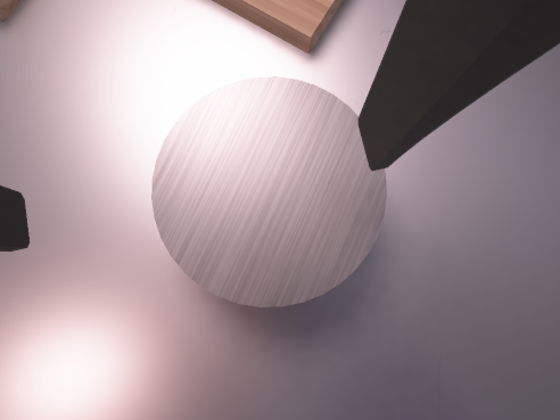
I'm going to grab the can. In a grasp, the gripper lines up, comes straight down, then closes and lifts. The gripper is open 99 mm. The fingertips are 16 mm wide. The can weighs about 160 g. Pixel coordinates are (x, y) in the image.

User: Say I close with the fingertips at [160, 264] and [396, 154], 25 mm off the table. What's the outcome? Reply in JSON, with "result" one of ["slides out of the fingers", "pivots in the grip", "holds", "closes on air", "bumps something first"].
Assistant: {"result": "holds"}
